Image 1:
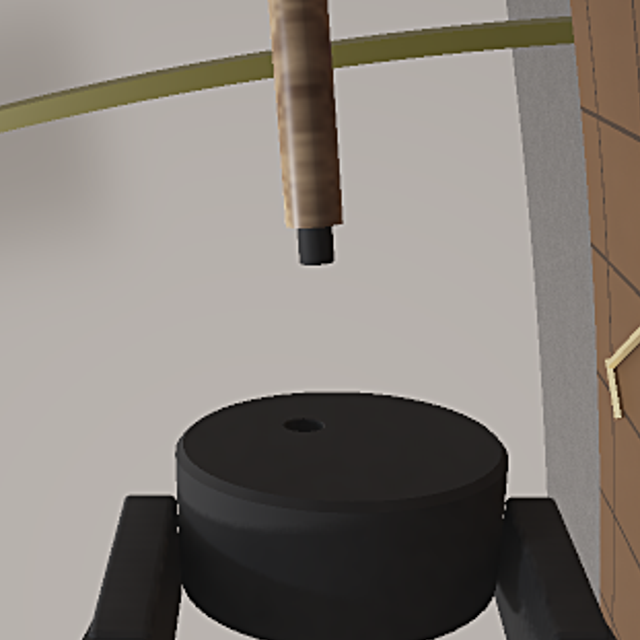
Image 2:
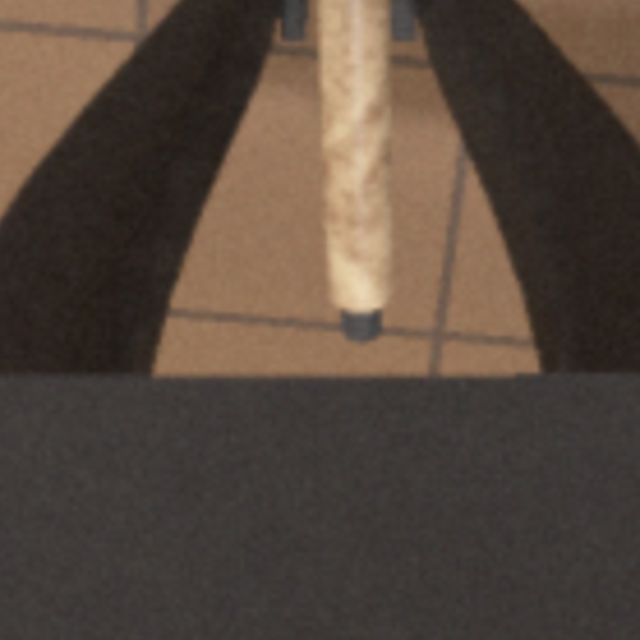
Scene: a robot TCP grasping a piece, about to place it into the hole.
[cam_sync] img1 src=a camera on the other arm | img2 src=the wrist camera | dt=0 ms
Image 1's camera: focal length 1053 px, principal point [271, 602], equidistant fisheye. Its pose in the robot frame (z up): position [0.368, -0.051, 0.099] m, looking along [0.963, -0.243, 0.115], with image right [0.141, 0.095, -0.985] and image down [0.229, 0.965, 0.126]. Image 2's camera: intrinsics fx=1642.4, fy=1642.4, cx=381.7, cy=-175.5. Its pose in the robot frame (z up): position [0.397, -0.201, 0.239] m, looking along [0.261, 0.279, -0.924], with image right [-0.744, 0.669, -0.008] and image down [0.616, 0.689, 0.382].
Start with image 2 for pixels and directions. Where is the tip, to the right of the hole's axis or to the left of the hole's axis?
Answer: Left
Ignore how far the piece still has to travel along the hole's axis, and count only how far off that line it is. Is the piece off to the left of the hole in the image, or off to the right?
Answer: It's off to the left.
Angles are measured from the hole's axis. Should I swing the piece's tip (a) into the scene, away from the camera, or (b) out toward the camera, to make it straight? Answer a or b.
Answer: b
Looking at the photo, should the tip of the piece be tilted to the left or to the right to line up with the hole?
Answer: To the left.
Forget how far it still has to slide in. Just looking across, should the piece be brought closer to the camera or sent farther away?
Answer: closer
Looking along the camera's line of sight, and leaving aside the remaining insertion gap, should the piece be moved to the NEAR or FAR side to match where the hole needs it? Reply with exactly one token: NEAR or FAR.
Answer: NEAR
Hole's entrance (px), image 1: [304, 424]
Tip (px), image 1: [317, 262]
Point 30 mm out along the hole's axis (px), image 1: [305, 179]
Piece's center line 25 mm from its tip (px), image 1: [302, 54]
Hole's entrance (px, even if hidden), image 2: [386, 507]
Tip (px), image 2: [362, 331]
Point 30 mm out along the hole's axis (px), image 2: [389, 246]
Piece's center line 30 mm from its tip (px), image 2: [354, 66]
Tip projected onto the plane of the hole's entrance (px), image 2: [361, 499]
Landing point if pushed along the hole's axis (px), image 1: [315, 418]
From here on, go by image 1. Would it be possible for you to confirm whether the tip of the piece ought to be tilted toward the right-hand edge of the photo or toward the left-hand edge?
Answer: It ought to be tilted toward the left-hand edge.
